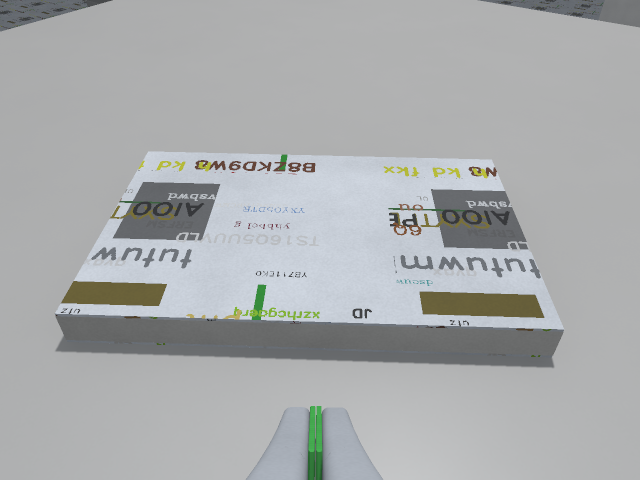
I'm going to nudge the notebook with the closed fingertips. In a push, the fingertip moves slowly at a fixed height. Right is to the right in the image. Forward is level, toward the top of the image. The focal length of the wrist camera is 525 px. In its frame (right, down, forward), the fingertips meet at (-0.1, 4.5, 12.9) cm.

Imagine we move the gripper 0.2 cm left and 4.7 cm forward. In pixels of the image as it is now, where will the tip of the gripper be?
(310, 288)

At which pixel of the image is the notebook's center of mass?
(313, 235)

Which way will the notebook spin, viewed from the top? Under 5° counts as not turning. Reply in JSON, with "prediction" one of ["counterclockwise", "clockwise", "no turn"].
{"prediction": "no turn"}
